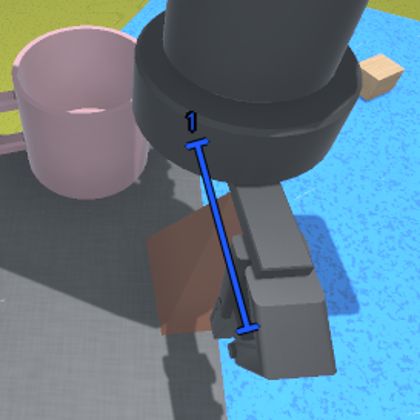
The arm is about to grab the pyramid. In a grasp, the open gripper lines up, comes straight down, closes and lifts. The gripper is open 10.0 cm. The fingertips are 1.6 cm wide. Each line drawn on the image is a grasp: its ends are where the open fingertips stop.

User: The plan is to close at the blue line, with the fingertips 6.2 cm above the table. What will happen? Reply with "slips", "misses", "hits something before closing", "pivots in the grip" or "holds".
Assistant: holds
